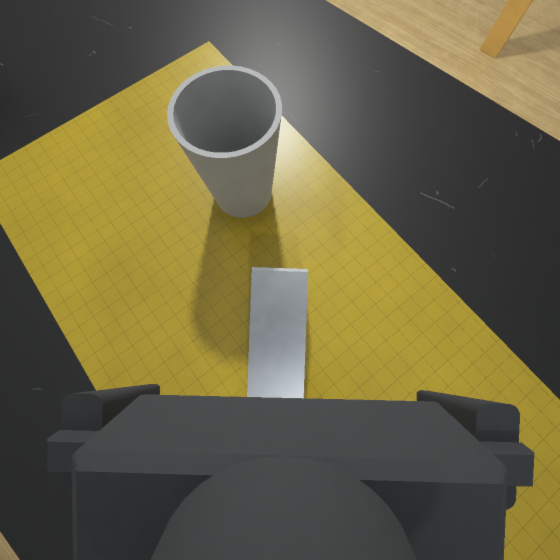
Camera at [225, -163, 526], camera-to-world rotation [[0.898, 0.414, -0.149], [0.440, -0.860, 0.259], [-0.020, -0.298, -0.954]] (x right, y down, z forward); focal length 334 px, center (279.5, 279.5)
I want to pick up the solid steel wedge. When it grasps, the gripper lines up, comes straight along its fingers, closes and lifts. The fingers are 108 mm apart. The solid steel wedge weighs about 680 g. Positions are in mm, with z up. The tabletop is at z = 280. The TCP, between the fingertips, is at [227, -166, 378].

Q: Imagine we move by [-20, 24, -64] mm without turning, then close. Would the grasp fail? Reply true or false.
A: true

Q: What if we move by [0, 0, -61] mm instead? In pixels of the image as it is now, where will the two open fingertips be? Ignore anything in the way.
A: [197, 388] and [378, 392]

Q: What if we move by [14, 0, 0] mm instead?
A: [188, 405] and [448, 411]

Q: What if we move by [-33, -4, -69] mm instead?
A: [151, 370] and [322, 373]

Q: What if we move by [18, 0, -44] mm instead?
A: [216, 403] and [417, 408]

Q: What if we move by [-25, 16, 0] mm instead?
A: [130, 331] and [372, 335]

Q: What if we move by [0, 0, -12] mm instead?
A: [170, 389] and [406, 395]

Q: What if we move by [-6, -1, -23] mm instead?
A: [166, 385] and [386, 391]
